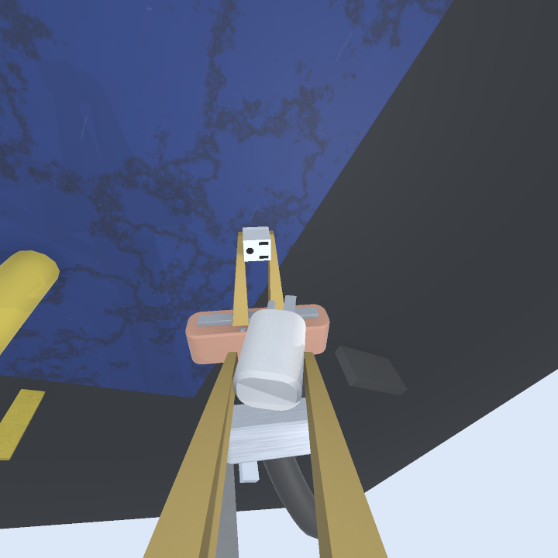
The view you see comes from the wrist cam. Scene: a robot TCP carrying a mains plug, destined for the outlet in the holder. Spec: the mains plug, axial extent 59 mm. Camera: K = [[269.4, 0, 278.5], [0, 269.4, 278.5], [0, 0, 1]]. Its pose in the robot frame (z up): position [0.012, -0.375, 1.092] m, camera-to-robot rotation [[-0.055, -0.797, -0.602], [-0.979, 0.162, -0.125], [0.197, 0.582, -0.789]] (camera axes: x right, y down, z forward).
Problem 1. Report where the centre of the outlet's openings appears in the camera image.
(257,250)
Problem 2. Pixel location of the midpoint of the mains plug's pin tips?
(281,303)
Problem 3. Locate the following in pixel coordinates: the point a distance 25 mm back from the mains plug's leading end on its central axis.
(276,335)
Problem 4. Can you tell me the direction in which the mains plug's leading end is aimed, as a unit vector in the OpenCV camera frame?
[0.12, -0.59, 0.80]
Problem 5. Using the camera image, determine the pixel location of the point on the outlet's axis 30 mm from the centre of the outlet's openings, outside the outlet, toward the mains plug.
(259,272)
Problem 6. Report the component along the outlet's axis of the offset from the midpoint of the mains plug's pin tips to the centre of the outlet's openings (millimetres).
68.0 mm
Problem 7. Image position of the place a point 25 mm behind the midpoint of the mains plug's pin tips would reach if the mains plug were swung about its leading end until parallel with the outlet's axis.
(288,335)
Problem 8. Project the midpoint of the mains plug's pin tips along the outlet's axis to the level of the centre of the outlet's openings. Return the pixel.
(270,247)
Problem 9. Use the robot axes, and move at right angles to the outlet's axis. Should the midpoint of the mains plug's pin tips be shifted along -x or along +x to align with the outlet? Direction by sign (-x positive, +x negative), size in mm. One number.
2.0
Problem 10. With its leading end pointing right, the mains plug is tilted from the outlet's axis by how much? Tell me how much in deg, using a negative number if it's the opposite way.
14
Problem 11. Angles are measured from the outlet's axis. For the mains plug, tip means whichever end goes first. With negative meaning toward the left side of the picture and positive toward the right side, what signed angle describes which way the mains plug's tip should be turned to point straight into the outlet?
-14°
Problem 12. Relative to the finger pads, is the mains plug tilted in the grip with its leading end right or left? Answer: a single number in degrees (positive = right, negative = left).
8
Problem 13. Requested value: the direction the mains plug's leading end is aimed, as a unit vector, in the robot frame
[-0.02, -0.31, -0.95]
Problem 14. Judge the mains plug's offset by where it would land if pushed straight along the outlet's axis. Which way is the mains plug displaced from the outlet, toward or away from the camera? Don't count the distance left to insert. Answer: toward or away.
toward
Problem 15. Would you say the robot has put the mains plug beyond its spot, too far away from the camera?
No
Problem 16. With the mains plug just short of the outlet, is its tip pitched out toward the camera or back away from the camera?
Back away from the camera
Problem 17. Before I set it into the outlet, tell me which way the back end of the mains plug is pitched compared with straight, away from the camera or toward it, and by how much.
Toward the camera by 2°
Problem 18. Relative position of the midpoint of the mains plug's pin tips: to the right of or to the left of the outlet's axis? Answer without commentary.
right
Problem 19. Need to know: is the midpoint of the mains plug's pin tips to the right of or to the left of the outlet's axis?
right
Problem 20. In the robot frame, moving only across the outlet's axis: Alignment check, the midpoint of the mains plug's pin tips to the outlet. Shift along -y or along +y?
+y
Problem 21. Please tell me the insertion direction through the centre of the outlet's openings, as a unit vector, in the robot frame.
[0.00, -0.08, -1.00]
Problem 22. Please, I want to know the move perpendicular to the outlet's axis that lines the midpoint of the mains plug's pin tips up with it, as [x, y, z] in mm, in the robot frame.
[-2.0, 11.1, -0.9]
